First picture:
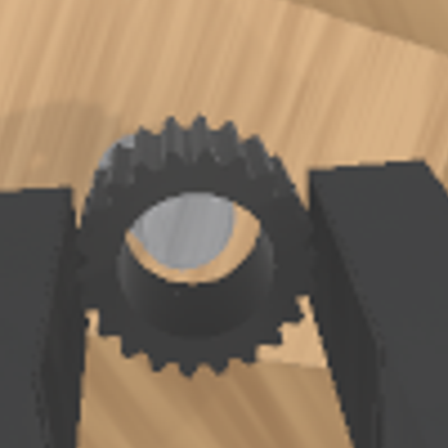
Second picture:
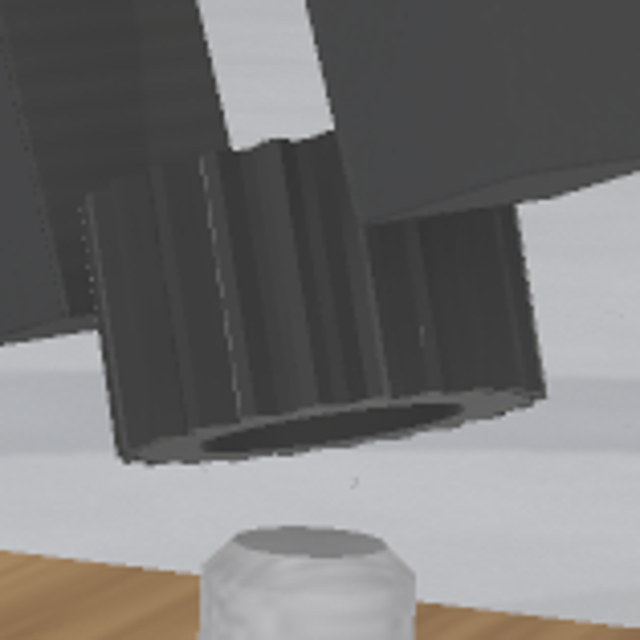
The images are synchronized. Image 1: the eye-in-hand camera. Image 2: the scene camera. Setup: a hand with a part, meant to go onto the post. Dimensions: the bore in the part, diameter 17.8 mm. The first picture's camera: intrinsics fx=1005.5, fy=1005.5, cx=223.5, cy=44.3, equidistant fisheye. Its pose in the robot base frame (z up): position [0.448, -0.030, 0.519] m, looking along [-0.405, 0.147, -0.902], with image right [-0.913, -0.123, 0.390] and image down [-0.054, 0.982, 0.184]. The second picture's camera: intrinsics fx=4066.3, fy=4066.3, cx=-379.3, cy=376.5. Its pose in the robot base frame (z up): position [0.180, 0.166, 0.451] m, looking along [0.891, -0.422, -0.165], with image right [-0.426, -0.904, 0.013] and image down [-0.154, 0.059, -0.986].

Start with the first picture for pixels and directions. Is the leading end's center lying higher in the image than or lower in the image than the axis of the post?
higher
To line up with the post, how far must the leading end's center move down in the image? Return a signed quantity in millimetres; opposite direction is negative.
4
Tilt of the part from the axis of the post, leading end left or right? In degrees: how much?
19.2 deg right
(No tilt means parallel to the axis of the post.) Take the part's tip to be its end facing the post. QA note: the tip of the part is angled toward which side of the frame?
Right
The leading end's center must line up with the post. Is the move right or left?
right
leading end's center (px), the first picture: (191, 220)
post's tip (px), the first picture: (194, 229)
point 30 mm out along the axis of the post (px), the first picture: (292, 320)
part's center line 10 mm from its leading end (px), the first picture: (194, 246)
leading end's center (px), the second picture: (330, 428)
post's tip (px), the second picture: (309, 541)
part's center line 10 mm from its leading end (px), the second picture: (307, 279)
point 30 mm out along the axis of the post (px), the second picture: (328, 79)
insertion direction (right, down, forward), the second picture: [-0.01, 0.99, 0.16]
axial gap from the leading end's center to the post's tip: 7 mm
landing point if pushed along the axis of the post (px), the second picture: (326, 527)
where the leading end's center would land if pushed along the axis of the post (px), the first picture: (174, 203)
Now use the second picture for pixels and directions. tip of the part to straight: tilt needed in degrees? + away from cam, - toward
+16.2°
